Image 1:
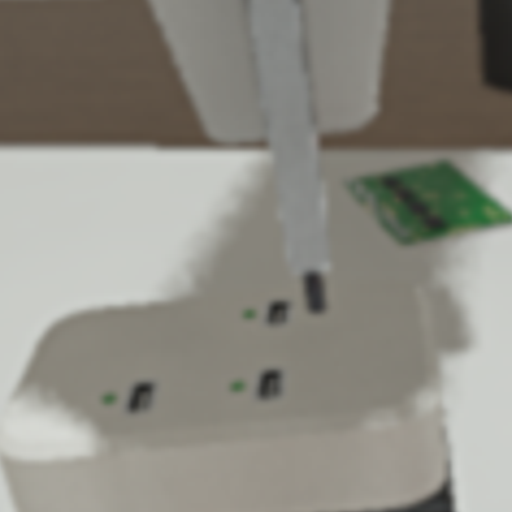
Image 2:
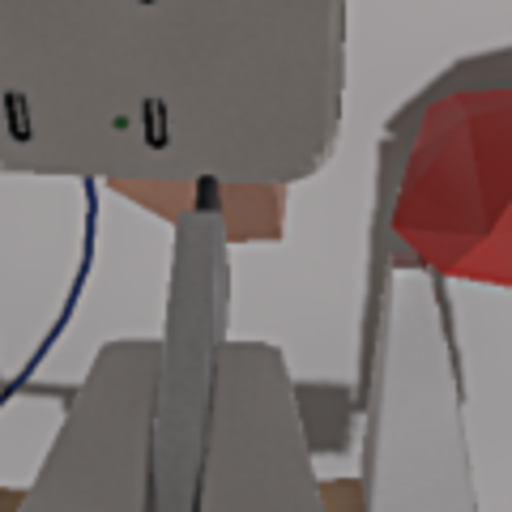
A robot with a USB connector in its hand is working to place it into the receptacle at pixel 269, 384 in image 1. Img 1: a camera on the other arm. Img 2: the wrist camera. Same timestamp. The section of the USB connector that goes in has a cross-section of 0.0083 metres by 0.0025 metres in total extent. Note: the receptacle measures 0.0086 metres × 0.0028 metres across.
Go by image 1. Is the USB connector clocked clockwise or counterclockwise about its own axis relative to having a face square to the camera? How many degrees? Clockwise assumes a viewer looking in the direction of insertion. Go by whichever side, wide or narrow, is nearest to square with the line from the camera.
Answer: Hard to tell from this view: somewhere between 9.0° clockwise and 22.0° counterclockwise. I'd look again from closer, or from another side.

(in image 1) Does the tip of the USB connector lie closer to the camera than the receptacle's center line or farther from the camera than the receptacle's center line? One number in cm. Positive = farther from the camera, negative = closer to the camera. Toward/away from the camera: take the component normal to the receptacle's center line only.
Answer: -0.10

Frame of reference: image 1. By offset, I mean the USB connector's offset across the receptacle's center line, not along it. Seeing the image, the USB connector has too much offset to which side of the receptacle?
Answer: The right

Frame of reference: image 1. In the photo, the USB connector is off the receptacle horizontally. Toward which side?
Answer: The right side

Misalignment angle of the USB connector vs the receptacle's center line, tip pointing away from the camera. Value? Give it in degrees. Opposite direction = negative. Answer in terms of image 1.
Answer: +4.9

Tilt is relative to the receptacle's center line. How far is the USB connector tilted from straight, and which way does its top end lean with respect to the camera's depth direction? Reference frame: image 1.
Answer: 4.9 degrees, top end toward the camera
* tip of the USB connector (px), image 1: [316, 299]
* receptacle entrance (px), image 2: [155, 123]
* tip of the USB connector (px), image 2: [209, 195]
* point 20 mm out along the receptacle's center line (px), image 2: [135, 247]
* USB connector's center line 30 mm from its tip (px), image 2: [188, 425]
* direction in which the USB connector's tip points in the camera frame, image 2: [0.00, -0.66, 0.75]
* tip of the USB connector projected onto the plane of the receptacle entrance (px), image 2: [217, 127]
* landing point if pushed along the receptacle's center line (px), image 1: [327, 379]
